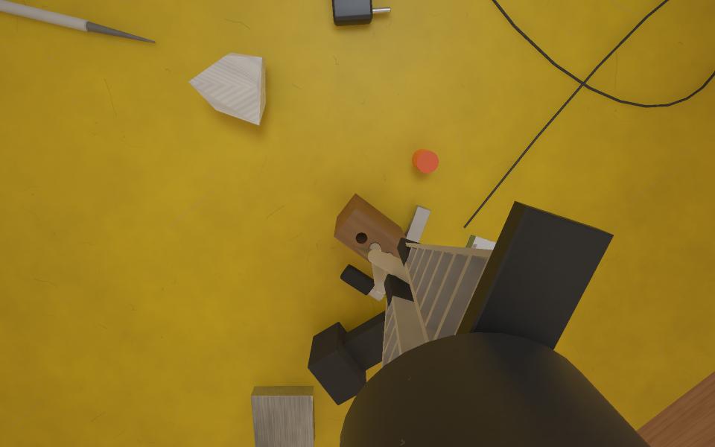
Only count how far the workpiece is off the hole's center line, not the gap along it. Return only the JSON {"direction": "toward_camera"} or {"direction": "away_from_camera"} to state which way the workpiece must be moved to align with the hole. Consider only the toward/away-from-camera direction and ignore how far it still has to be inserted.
{"direction": "toward_camera"}

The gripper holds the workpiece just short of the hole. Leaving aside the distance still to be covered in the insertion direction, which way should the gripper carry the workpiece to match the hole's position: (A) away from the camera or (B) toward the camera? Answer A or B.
B

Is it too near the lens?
No

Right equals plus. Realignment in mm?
4.8 mm

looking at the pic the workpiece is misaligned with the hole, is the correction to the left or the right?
to the right

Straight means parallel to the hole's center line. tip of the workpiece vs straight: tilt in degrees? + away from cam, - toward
+11.8°

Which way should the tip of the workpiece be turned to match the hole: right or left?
Right
